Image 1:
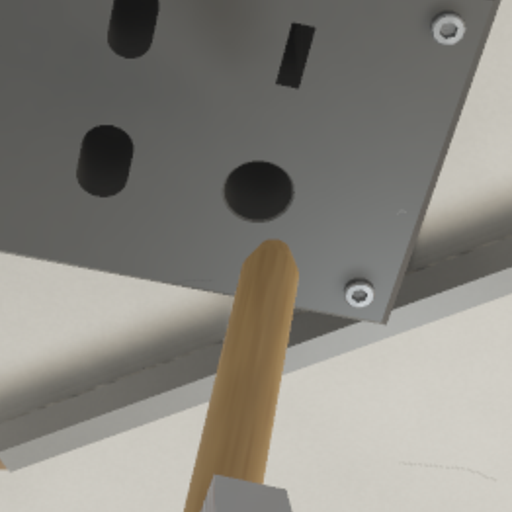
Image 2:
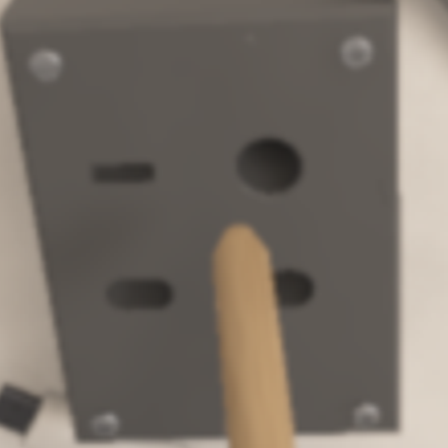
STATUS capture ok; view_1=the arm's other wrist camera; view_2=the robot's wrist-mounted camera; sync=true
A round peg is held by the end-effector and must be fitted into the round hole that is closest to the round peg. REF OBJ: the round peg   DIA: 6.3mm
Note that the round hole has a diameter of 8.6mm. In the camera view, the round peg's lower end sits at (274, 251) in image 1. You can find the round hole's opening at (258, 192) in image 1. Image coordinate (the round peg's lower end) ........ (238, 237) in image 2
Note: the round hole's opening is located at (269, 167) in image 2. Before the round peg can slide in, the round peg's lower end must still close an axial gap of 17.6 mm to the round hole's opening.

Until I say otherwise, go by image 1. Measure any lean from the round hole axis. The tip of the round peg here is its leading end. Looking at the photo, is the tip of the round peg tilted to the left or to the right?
To the right.
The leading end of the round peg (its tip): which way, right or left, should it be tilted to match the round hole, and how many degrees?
Left, 9°
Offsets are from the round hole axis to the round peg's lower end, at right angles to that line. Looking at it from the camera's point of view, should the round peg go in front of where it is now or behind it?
behind
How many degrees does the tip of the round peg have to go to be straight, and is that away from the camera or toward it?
4°, away from the camera
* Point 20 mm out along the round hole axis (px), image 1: (260, 285)
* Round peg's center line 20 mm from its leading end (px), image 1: (248, 379)
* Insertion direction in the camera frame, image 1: [0.00, -0.46, 0.89]
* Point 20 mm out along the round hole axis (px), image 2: (264, 255)
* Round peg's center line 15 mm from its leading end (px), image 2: (248, 329)
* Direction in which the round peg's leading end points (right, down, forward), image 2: [-0.12, -0.56, 0.82]
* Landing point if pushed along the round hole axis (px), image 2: (244, 162)
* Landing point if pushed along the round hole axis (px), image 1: (271, 172)
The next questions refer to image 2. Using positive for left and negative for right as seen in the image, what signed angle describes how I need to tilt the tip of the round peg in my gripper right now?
-7°
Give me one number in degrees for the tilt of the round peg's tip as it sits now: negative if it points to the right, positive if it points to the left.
+7°
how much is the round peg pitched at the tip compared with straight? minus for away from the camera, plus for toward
+6°
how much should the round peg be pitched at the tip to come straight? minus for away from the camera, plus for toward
-6°
